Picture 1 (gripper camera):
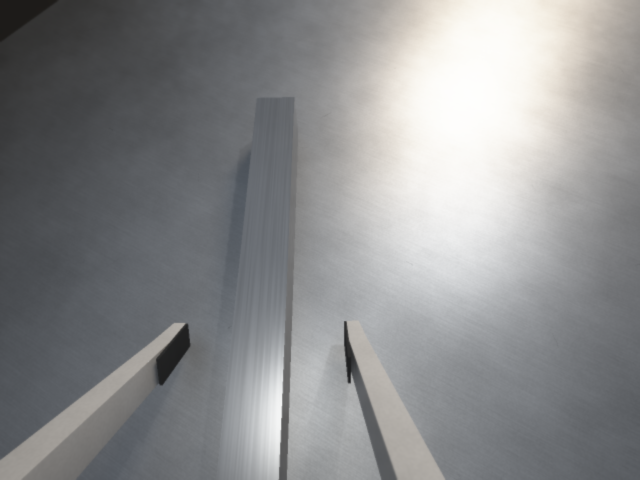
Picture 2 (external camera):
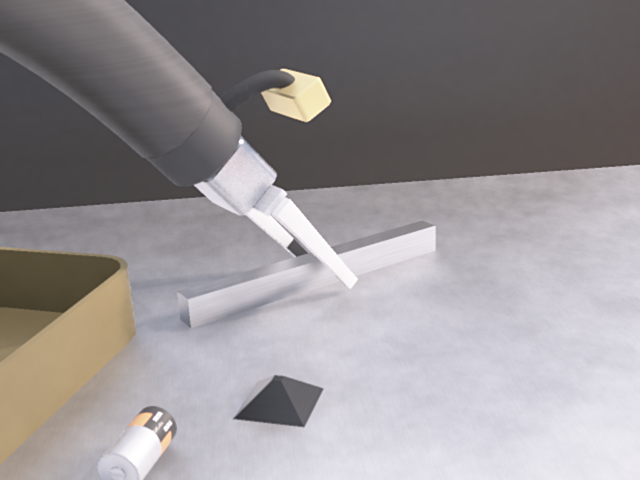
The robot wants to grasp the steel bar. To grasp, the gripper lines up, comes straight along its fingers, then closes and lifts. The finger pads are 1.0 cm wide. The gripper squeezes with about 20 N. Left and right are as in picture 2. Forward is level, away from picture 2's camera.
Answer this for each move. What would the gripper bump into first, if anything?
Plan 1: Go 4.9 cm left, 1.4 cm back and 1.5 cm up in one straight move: Nothing
